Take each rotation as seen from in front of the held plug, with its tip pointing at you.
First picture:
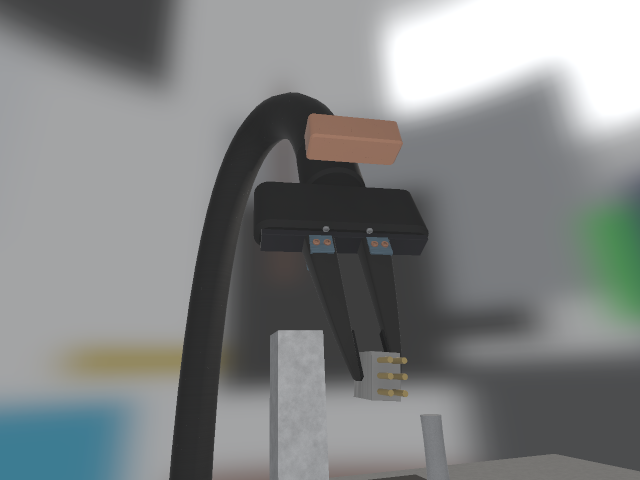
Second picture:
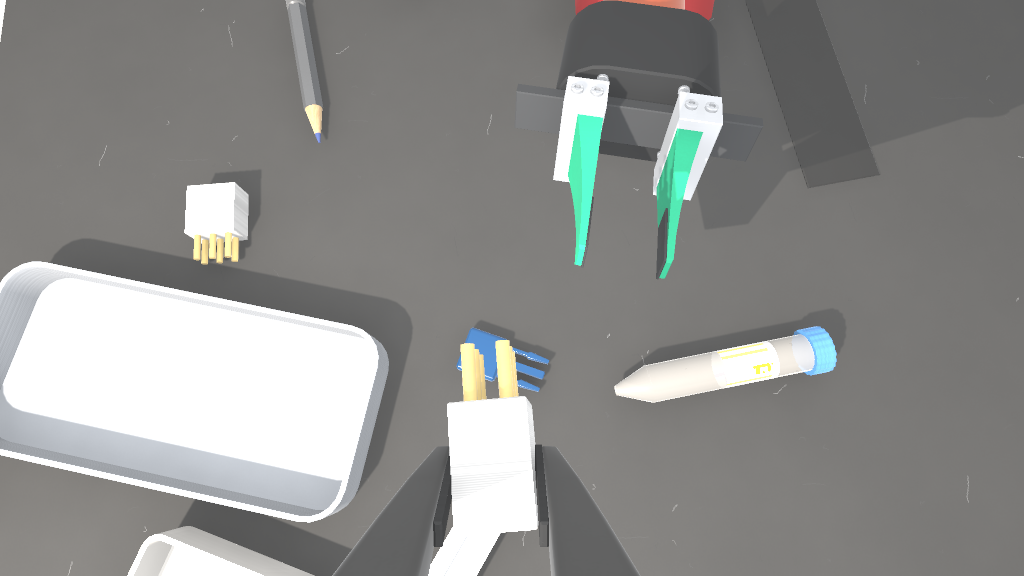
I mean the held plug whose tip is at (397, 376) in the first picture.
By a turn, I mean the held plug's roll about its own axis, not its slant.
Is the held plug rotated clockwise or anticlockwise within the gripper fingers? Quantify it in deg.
4 degrees clockwise

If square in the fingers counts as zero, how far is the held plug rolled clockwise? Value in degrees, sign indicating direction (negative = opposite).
4
